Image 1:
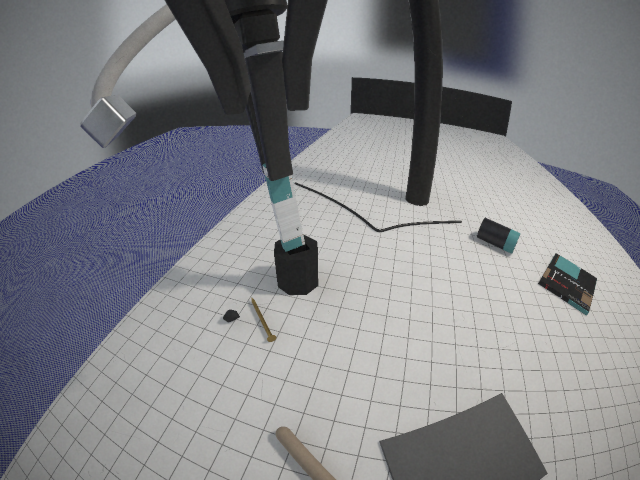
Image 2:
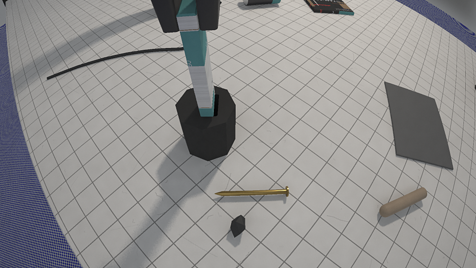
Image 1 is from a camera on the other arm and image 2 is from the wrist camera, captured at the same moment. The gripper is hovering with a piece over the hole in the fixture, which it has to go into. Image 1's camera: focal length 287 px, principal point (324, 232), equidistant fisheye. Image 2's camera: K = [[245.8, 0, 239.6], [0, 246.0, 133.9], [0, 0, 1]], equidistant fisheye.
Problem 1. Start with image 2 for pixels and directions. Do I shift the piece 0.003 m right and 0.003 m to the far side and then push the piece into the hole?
No. Tilt the piece's top 2° right and 8° to the far side, pivoting on its bottom. Then make that move, and guide it straight in.
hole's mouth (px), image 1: (297, 249)
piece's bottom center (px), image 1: (293, 246)
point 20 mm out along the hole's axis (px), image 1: (297, 232)
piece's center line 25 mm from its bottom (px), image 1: (289, 225)
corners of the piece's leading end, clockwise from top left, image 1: (283, 247), (301, 240), (304, 244), (286, 251)
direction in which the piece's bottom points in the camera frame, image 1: [0.12, 0.81, 0.57]
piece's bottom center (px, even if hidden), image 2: (208, 104)
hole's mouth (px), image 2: (211, 104)
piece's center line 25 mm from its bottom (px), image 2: (204, 84)
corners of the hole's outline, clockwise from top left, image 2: (205, 94), (219, 94), (217, 116), (203, 116)
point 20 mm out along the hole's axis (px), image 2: (209, 86)
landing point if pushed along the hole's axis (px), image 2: (208, 107)
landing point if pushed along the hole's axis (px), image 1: (294, 249)
